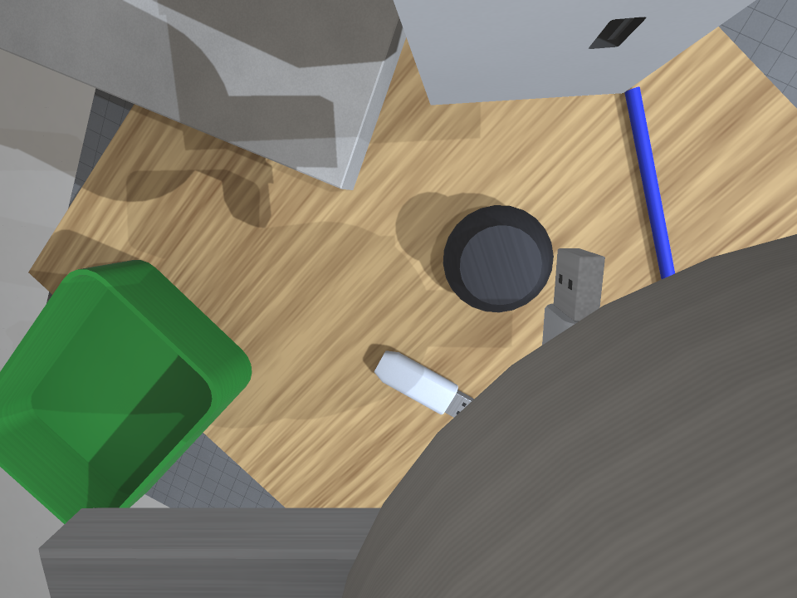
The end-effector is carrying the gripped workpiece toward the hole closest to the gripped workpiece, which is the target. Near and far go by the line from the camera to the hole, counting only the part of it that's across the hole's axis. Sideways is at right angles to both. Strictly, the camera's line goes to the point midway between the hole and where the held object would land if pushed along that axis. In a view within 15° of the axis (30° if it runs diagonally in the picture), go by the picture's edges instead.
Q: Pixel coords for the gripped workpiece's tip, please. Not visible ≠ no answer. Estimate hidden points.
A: [579, 252]
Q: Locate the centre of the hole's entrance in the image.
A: [614, 34]
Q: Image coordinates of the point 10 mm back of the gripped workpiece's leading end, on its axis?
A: [575, 303]
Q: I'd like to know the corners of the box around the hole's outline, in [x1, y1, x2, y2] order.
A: [587, 16, 648, 49]
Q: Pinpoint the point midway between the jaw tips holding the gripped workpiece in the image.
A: [562, 391]
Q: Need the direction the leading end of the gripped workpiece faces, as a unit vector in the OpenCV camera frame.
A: [-0.01, -0.97, -0.24]
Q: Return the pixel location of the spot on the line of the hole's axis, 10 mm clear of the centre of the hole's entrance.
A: [609, 99]
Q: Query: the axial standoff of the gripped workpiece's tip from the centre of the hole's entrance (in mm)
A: 36.1 mm
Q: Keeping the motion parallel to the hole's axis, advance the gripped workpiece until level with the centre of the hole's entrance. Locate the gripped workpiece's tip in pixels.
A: [594, 40]
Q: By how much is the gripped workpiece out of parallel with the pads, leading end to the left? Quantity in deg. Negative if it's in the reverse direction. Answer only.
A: -1
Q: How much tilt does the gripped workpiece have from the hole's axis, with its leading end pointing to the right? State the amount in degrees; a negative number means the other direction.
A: +1
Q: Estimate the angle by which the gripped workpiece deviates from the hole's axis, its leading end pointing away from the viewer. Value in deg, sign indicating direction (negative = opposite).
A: -1
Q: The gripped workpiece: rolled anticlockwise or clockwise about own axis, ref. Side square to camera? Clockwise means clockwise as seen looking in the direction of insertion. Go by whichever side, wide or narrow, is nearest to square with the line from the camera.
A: Clockwise
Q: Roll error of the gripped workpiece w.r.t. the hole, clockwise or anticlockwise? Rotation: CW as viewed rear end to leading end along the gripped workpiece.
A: Clockwise
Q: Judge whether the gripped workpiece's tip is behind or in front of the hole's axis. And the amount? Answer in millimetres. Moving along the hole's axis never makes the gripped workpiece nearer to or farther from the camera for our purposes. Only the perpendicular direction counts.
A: Behind, 1.3 mm
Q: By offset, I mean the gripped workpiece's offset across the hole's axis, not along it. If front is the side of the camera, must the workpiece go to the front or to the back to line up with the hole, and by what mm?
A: To the front, 1.3 mm.
